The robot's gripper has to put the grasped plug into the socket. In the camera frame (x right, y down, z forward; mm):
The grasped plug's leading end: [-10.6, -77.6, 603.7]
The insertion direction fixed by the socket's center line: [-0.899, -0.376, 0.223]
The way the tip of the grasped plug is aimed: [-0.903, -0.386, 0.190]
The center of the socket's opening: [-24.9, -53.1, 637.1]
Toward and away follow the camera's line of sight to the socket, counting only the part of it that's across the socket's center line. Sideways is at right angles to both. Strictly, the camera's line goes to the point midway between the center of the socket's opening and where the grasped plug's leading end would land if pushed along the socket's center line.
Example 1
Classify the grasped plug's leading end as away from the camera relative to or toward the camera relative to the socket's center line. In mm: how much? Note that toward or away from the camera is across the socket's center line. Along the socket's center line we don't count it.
Toward, 29.1 mm
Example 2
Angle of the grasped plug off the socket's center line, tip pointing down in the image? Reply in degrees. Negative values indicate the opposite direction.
-1
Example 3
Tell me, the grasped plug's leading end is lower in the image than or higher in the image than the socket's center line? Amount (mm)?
Higher, 30.9 mm
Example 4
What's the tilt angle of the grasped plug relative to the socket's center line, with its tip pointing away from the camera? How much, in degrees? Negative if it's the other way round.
-2
